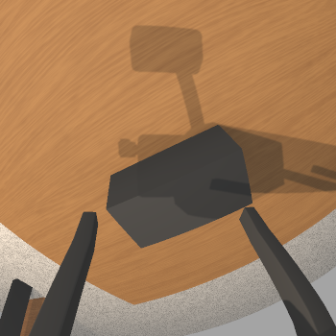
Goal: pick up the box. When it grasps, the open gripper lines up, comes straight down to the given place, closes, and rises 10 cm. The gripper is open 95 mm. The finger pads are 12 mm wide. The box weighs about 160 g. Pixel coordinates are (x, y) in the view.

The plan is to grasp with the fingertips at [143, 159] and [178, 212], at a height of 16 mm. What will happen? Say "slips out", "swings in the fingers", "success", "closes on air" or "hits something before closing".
success
